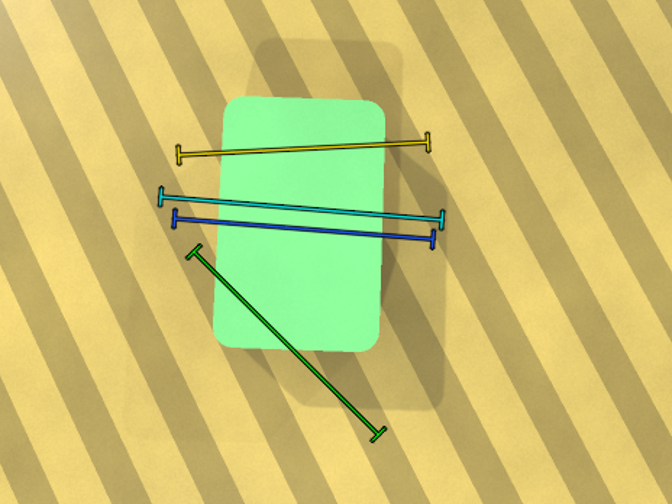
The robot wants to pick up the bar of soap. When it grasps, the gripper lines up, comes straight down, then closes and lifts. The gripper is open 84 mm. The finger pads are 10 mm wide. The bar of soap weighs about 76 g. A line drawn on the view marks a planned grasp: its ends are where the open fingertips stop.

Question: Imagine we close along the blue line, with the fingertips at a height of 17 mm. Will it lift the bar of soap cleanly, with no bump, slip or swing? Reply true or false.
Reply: true
